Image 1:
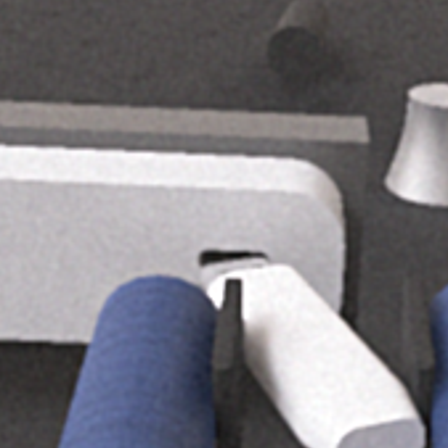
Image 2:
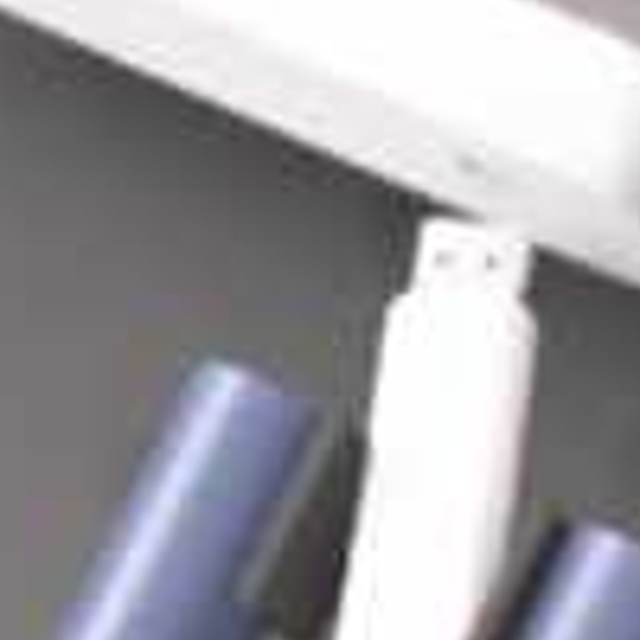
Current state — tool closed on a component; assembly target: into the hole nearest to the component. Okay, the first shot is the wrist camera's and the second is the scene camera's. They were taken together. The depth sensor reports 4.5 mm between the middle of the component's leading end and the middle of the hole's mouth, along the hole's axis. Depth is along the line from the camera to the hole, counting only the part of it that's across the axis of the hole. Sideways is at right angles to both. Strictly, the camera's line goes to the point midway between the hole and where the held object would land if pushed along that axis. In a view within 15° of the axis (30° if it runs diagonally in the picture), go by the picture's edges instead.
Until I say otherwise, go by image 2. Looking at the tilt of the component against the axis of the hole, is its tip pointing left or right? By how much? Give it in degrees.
left, 18°
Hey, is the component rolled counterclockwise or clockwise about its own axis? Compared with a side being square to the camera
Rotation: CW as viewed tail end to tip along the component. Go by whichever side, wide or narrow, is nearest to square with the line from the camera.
counterclockwise
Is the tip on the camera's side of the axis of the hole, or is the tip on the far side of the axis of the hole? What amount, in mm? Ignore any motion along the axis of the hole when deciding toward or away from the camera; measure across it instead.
camera's side, 1 mm
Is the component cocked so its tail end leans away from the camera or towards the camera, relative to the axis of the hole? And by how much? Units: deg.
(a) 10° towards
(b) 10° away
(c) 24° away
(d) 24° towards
a
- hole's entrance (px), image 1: [233, 260]
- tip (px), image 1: [234, 270]
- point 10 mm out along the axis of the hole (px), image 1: [227, 296]
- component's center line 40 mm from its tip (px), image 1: [370, 434]
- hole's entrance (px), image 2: [504, 181]
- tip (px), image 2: [478, 228]
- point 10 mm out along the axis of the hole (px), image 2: [442, 291]
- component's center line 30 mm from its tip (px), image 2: [423, 593]
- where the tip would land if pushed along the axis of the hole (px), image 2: [506, 179]
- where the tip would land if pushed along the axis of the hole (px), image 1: [236, 255]
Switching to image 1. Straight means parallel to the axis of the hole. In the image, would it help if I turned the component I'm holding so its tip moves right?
Yes
